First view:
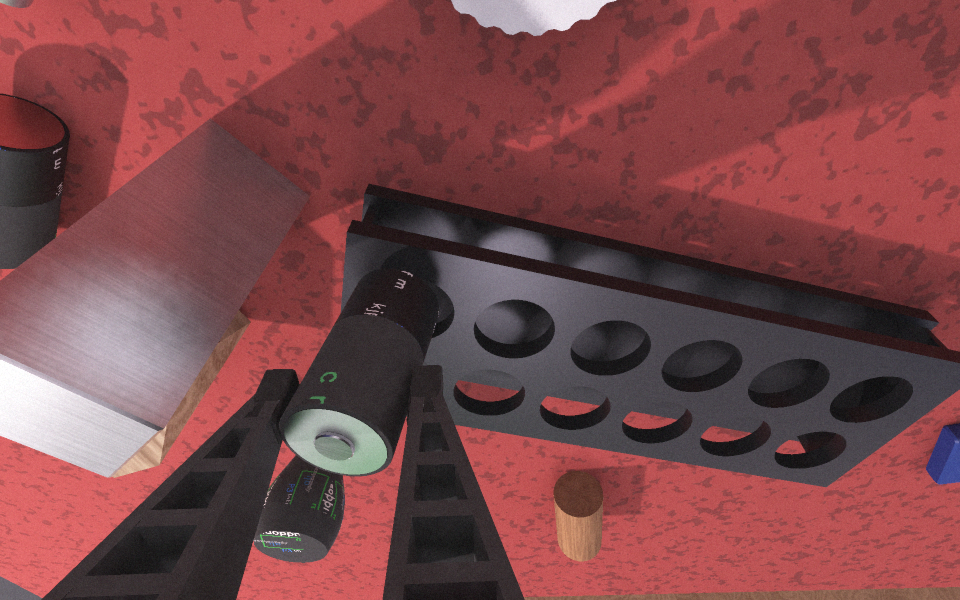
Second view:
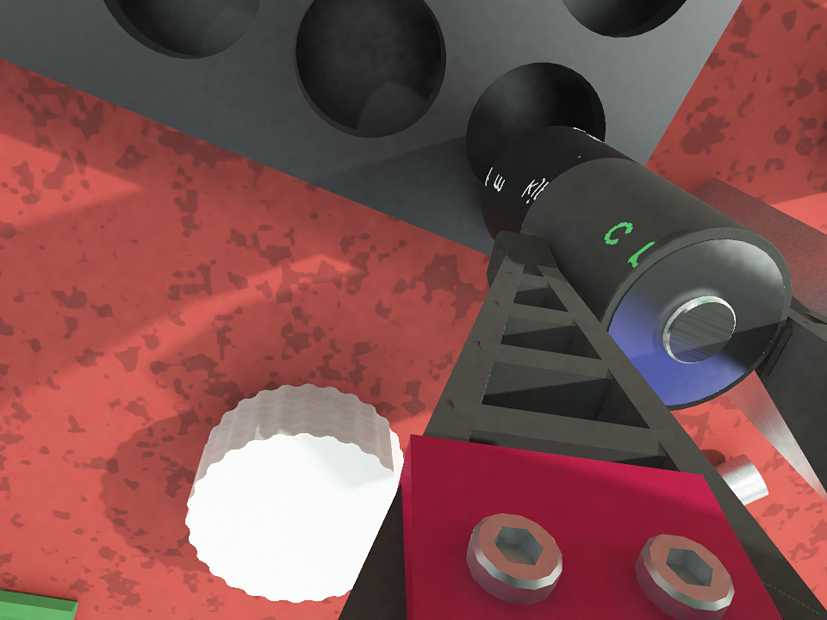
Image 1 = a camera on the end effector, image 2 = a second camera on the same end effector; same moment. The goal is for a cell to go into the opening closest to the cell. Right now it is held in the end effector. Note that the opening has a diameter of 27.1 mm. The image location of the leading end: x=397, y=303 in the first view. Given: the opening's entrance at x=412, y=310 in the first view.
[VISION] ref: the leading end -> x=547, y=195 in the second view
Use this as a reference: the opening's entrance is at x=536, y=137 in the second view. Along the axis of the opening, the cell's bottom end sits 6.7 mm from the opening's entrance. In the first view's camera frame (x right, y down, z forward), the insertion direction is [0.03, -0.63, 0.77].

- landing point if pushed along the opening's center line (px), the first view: x=400, y=289
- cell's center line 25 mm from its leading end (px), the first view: x=371, y=362
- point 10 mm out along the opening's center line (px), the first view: x=408, y=332
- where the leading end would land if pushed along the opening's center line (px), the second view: x=538, y=185

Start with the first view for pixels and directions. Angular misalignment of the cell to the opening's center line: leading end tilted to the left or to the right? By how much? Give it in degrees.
6° right

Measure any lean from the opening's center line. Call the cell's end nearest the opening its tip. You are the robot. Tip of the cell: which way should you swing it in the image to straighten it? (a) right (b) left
b

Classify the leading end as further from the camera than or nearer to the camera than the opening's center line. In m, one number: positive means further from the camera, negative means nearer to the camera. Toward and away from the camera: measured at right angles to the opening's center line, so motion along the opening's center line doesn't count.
-0.0078

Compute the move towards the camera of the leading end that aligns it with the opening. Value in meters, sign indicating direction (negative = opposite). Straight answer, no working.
-0.0078
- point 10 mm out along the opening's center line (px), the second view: x=550, y=149

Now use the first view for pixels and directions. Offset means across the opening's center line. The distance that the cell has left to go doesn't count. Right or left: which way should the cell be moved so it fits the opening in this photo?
right

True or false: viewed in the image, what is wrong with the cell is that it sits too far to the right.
False
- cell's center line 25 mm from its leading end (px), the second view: x=606, y=247

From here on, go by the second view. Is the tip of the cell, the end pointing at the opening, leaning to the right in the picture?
No

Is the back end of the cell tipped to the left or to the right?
right

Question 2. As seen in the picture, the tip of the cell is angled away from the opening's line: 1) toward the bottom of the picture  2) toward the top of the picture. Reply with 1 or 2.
2

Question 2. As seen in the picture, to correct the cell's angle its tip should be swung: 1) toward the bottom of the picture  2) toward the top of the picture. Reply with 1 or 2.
1
